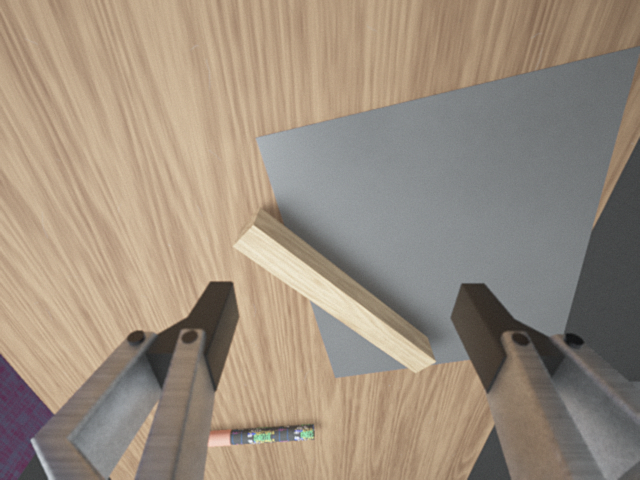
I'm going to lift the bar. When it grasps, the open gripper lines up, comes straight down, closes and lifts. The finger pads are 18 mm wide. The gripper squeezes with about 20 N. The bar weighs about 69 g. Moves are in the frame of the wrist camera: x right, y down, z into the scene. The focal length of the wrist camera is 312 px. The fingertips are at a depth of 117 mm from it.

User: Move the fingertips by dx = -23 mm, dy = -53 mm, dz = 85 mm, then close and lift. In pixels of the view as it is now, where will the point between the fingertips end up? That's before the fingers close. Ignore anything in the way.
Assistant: (299, 193)

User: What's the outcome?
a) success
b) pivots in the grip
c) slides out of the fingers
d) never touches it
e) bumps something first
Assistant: d

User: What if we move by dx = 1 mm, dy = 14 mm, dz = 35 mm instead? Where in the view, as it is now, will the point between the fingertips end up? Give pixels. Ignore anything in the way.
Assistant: (342, 315)

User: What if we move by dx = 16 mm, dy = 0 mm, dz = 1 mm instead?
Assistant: (388, 300)

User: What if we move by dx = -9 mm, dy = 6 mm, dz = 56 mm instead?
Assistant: (321, 292)

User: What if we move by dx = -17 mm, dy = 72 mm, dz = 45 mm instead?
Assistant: (307, 421)

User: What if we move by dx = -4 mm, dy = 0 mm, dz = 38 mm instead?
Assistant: (331, 285)

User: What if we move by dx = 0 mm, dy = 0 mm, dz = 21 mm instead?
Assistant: (342, 291)

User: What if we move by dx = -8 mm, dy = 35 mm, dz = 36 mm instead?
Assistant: (323, 357)
